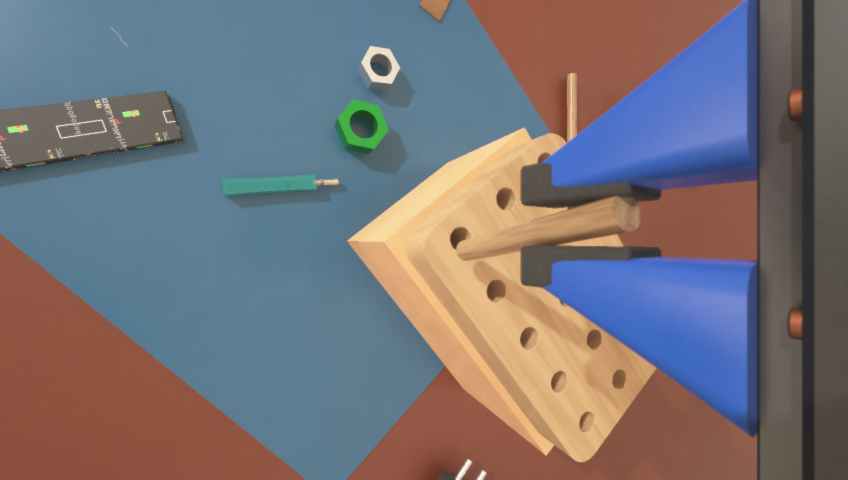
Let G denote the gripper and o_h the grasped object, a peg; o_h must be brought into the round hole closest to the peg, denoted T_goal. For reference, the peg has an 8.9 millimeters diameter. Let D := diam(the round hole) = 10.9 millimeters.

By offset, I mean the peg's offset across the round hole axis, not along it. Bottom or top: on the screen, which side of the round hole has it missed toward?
bottom

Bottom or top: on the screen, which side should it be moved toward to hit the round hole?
top

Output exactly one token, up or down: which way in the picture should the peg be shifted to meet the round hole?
up

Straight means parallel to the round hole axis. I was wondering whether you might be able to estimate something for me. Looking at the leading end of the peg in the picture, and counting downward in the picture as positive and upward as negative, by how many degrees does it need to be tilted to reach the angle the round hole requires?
-8°

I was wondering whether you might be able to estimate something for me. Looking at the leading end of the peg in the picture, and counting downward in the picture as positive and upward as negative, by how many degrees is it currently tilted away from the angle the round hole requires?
+8°

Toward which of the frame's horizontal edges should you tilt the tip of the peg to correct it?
Toward the top edge

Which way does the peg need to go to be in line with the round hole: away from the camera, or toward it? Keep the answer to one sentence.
It needs to go away from the camera.
